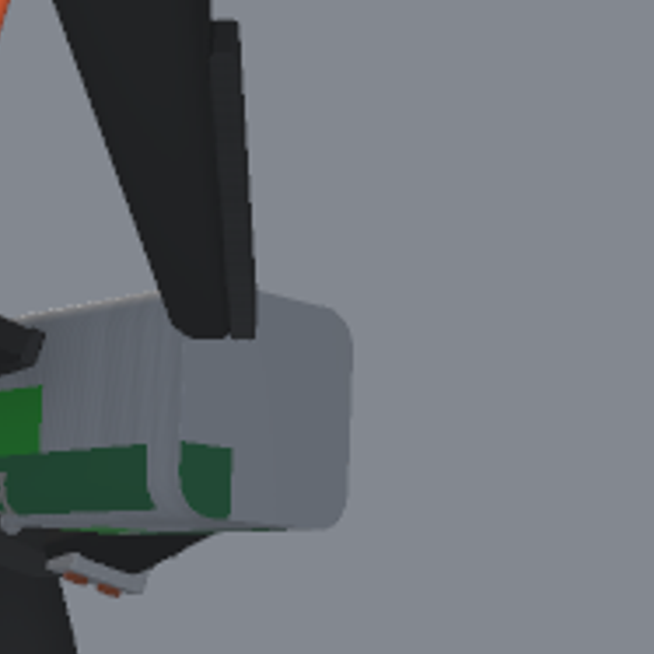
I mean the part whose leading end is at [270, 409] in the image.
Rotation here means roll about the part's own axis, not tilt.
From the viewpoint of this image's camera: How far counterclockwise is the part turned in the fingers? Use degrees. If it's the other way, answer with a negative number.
+16

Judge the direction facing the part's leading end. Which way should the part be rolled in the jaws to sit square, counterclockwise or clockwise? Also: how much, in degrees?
Clockwise, 16 deg

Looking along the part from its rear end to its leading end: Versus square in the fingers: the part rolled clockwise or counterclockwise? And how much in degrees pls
Clockwise, 16 deg
